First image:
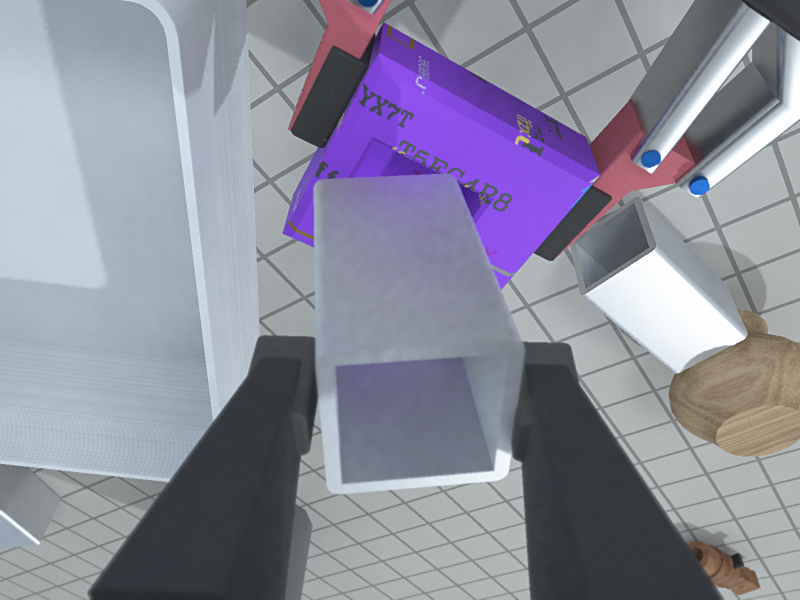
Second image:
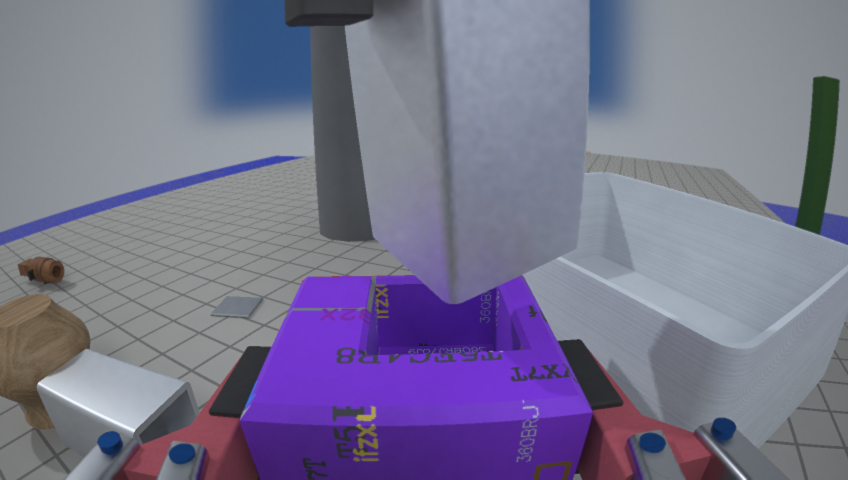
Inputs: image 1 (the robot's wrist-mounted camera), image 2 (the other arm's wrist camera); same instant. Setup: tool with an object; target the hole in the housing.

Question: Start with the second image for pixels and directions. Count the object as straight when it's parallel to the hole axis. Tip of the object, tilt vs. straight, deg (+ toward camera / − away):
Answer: -9°

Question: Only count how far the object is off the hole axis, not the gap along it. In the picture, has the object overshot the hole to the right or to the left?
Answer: It has overshot to the right.

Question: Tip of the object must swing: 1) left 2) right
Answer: 1

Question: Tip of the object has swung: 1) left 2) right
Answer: 2

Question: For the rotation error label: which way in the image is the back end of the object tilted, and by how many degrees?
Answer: Left, 3°

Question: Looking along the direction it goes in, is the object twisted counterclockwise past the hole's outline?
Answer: Yes.

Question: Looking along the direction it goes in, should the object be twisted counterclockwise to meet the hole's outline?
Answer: No.

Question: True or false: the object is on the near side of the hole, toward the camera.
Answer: True

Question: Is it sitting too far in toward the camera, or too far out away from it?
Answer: Too far in toward the camera
